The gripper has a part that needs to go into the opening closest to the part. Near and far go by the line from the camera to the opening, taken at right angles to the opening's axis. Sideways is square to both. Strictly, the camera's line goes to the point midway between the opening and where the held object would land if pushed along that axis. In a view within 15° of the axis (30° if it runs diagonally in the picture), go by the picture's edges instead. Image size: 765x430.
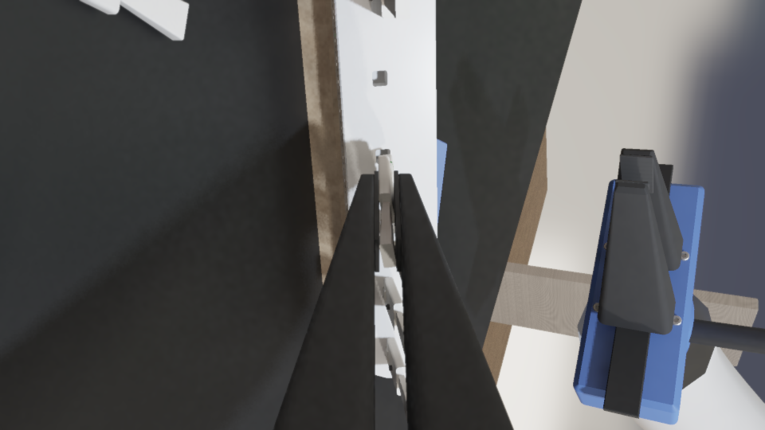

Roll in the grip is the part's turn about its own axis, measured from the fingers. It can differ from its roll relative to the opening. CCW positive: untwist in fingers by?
-8°

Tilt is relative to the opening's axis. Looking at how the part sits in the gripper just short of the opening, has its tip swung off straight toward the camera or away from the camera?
Its tip has swung 11° toward the camera.

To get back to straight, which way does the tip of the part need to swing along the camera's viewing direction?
Away from the camera

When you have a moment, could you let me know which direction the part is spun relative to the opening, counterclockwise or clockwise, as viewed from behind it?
Counterclockwise

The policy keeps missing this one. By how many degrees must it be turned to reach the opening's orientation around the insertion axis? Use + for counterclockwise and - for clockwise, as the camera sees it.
-8°

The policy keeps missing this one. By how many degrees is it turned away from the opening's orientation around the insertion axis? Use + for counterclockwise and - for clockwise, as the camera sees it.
8°

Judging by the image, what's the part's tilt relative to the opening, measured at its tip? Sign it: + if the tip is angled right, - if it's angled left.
17°

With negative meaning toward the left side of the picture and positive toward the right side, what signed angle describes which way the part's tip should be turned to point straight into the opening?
-17°

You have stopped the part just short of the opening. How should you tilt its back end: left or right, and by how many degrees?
Right, 17°
